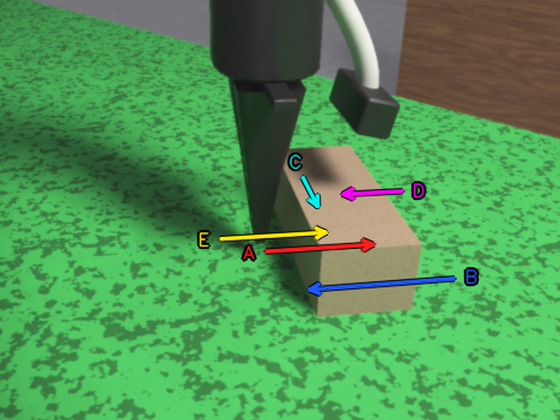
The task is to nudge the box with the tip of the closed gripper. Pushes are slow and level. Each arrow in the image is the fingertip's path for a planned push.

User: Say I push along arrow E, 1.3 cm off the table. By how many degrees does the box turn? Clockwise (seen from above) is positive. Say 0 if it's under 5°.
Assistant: 0
